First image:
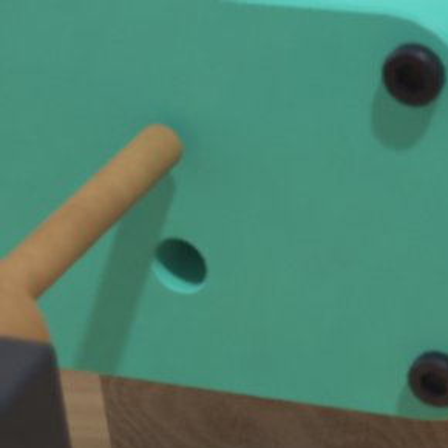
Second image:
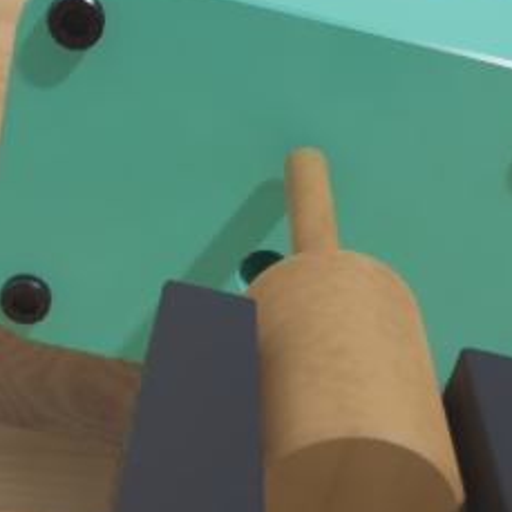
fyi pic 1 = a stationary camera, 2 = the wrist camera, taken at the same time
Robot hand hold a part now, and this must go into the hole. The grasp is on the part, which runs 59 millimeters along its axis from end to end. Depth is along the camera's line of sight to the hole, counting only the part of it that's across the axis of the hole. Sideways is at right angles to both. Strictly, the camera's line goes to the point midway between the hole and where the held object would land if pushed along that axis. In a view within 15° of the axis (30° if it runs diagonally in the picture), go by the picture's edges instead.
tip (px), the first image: (161, 145)
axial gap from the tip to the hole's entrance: 1.4 mm
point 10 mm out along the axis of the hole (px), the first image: (130, 317)
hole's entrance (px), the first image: (179, 265)
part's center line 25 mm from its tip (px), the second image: (319, 283)
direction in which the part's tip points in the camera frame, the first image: [0.32, -0.51, 0.80]
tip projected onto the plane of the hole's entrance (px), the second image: (304, 161)

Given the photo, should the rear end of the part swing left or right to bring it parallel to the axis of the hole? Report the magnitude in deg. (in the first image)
0°
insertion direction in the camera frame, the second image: [0.00, -0.56, 0.83]
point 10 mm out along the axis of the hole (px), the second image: (267, 320)
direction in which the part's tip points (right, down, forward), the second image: [0.00, -0.56, 0.83]

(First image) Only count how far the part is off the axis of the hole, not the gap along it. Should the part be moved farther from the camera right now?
Yes

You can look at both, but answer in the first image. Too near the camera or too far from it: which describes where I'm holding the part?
Too near the camera.
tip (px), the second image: (305, 167)
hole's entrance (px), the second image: (264, 274)
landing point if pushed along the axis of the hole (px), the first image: (168, 139)
